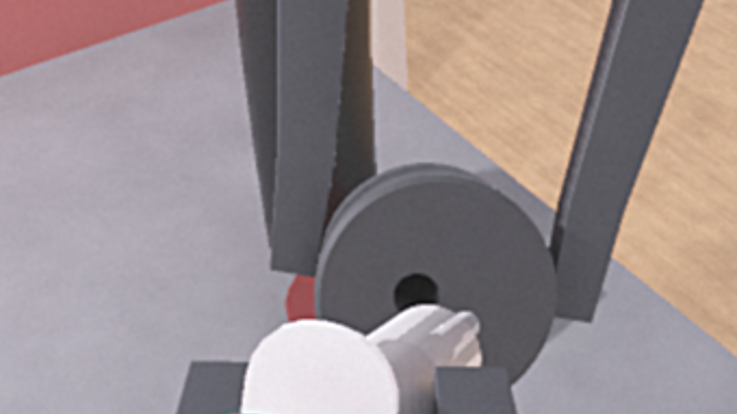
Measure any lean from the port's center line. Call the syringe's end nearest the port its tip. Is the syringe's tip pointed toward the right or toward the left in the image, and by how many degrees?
Toward the right, 19.2°
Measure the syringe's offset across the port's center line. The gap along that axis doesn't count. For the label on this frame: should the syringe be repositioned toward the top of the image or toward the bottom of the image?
Top
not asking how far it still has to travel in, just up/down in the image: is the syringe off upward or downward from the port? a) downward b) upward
a
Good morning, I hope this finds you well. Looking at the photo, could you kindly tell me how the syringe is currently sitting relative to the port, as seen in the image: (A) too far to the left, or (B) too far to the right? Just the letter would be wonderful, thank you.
B
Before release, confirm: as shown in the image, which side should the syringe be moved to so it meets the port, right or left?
Left
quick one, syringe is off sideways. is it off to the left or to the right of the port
to the right
